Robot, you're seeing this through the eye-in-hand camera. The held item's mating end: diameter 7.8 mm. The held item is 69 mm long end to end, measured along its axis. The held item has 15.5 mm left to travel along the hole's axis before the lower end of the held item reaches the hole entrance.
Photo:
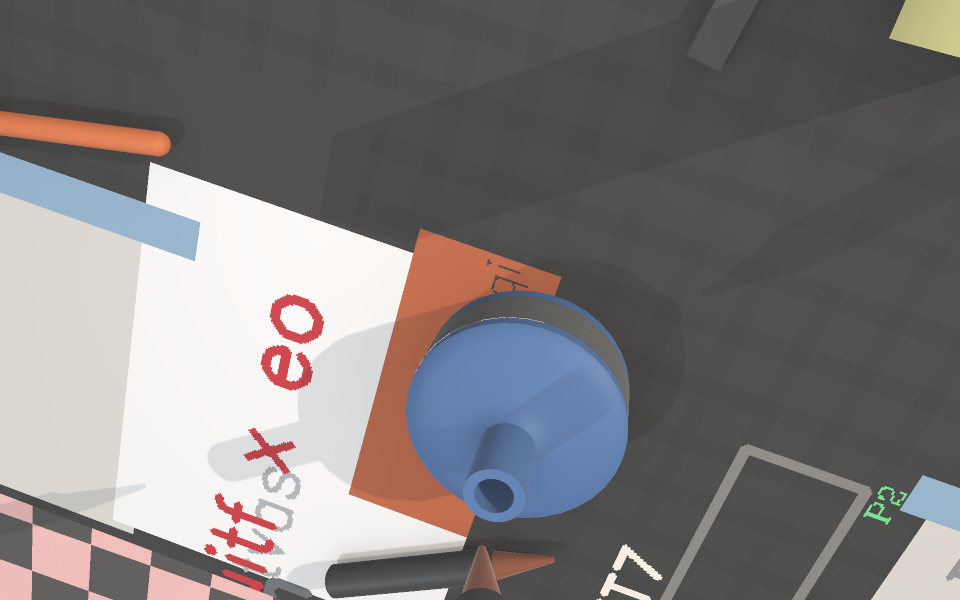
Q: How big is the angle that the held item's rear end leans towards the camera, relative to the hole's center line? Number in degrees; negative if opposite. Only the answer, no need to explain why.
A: 8
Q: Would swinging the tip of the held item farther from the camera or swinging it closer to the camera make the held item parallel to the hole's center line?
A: closer
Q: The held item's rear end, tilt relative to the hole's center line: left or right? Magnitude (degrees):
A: right, 9°
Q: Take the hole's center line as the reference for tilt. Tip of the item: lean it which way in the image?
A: Right
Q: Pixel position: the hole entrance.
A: [493, 496]
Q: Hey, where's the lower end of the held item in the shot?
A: [482, 548]
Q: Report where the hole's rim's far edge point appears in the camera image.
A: [489, 511]
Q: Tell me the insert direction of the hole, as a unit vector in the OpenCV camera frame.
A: [0.19, -0.38, 0.91]
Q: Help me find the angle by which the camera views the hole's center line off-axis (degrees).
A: 38°
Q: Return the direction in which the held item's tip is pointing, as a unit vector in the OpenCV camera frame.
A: [0.01, -0.29, 0.96]
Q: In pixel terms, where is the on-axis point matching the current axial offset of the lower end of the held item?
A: [479, 546]
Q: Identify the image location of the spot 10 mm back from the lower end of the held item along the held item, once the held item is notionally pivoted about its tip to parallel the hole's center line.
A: [471, 587]
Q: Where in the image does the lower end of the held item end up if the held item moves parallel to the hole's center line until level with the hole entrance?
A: [496, 498]
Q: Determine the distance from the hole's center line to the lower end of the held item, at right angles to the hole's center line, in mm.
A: 0.6 mm
